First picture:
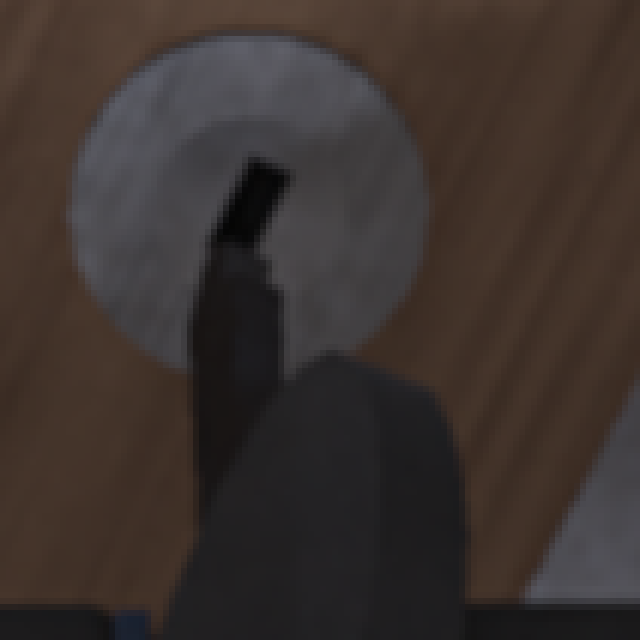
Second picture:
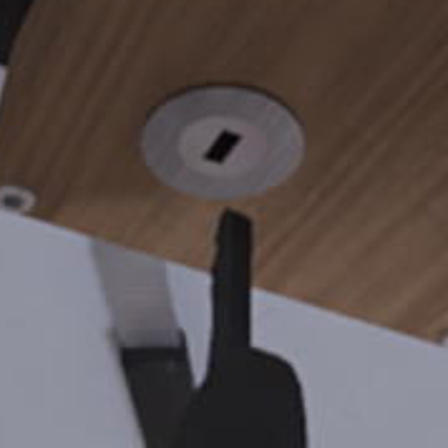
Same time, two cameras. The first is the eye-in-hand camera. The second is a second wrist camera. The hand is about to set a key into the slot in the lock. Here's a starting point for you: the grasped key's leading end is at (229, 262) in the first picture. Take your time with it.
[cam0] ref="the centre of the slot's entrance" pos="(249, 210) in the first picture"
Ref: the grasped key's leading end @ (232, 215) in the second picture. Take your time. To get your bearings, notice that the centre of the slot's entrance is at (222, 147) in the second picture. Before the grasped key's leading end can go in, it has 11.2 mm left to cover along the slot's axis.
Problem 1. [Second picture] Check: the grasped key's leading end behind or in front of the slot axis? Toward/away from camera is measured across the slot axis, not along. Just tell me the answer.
Behind

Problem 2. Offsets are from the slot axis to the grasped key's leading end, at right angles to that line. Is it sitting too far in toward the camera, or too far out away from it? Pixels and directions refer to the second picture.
Too far out away from it

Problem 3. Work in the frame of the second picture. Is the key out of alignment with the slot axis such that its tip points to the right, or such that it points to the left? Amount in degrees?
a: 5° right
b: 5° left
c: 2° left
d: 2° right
d

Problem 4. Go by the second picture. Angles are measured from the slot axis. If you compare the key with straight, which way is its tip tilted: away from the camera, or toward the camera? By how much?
Away from the camera, 6 degrees

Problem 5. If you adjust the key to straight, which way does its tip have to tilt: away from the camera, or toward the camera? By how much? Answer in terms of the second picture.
Toward the camera, 6 degrees

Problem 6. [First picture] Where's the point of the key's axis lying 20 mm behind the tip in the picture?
(248, 459)

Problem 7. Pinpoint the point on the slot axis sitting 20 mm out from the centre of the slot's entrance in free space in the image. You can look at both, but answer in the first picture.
(257, 345)

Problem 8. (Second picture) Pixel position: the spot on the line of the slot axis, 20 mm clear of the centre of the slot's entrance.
(221, 265)

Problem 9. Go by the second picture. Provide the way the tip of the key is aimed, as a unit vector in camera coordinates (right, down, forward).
[0.07, -0.58, 0.81]

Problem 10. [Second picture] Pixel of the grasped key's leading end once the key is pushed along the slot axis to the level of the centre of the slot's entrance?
(232, 152)

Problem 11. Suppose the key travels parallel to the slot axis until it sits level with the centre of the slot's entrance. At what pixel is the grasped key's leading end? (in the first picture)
(227, 194)
